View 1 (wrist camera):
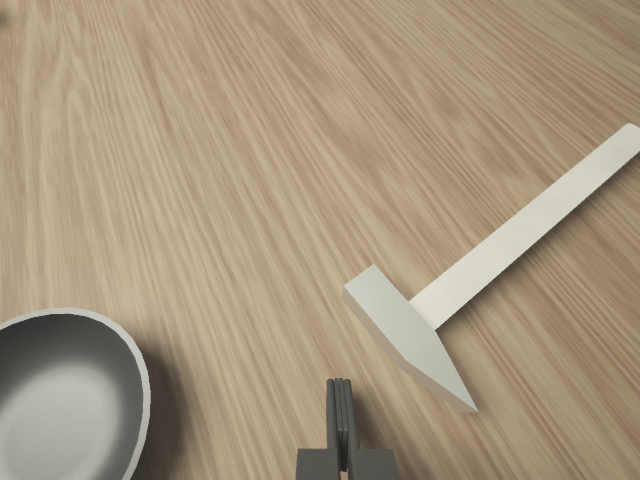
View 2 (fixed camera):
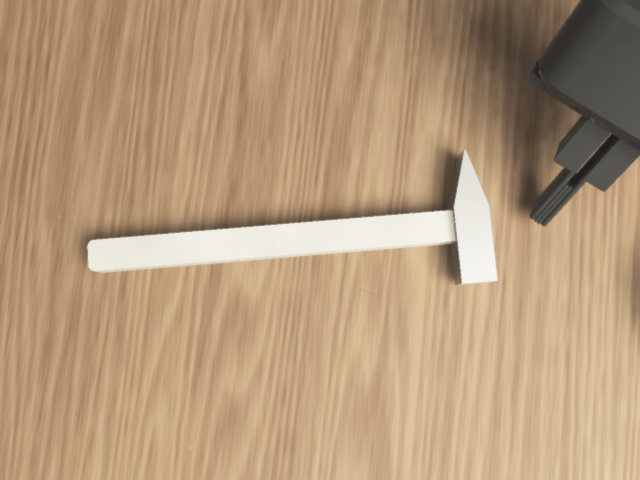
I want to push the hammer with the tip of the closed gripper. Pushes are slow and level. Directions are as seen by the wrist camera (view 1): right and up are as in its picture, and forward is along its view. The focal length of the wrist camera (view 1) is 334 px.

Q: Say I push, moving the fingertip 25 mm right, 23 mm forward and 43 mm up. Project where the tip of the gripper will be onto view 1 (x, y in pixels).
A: (381, 298)

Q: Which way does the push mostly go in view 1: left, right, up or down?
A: up

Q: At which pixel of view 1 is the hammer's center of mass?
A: (422, 308)

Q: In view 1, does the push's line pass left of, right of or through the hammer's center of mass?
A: Left of it

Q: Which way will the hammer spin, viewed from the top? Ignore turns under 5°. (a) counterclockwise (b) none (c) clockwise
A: c

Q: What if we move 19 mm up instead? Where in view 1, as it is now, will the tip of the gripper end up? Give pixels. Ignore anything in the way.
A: (338, 355)

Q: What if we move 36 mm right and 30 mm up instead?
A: (412, 334)
